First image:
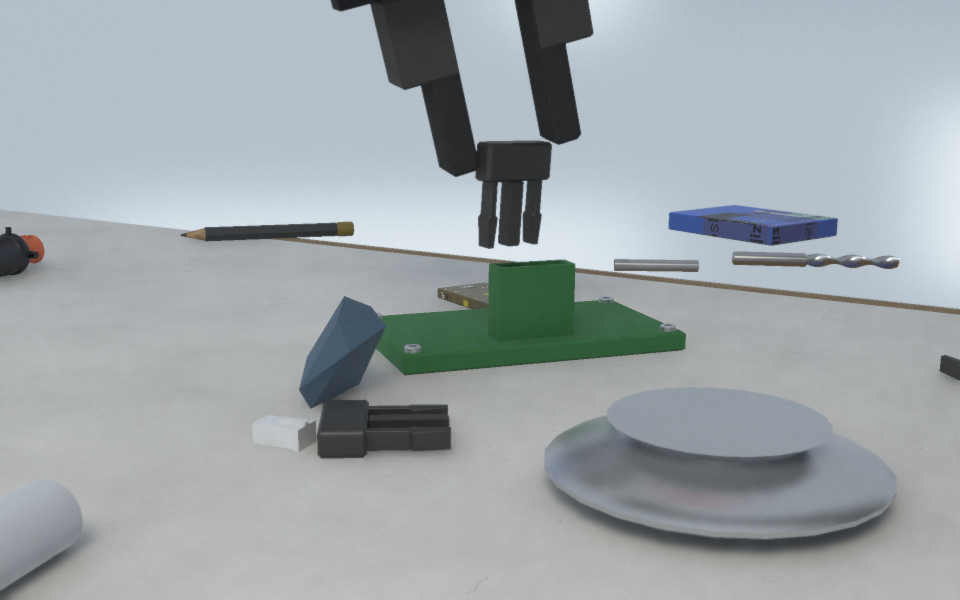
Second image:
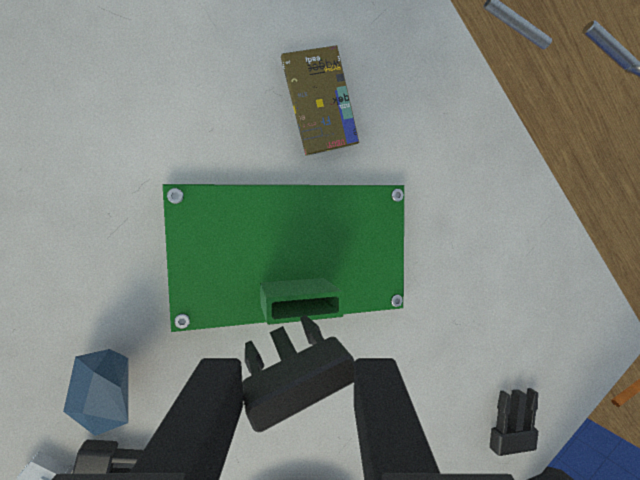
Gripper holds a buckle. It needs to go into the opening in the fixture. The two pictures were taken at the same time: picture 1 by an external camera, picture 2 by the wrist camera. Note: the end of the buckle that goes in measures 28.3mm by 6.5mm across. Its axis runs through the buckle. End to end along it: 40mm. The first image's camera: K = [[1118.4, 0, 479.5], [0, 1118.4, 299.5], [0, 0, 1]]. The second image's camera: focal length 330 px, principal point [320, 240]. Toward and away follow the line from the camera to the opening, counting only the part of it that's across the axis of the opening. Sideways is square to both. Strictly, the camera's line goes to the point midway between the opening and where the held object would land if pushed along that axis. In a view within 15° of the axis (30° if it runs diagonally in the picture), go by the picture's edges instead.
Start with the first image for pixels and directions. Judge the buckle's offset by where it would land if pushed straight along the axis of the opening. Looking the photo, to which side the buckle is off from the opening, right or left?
Left
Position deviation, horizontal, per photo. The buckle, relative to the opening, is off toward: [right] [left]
Left
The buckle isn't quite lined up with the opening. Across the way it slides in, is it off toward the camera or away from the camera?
toward
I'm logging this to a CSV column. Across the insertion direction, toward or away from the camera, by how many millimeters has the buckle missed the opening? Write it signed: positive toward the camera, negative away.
12
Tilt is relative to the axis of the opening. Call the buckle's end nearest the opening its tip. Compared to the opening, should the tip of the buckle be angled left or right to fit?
Right.
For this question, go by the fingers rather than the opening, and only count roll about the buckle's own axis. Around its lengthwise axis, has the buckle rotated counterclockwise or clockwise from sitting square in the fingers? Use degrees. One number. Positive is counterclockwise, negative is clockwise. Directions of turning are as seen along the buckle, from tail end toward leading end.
20
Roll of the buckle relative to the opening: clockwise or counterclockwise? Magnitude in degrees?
Counterclockwise, 19°
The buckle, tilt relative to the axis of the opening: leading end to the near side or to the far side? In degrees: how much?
Far side, 1°
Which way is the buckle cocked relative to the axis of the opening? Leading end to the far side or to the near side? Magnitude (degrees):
Far side, 1°
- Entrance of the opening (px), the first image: [532, 263]
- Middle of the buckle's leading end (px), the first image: [508, 244]
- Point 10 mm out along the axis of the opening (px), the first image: [532, 239]
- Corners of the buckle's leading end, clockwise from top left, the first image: [477, 245], [527, 241], [538, 244], [488, 248]
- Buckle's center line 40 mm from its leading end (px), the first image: [515, 142]
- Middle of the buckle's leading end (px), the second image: [278, 335]
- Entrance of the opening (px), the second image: [306, 307]
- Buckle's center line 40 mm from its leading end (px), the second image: [305, 394]
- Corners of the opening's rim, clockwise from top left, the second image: [271, 302], [339, 296], [339, 312], [271, 319]
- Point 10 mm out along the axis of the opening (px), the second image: [311, 314]
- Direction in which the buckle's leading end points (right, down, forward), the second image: [-0.30, -0.12, 0.95]
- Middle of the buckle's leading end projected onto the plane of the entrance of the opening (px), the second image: [275, 327]
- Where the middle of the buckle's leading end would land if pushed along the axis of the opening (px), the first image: [508, 268]
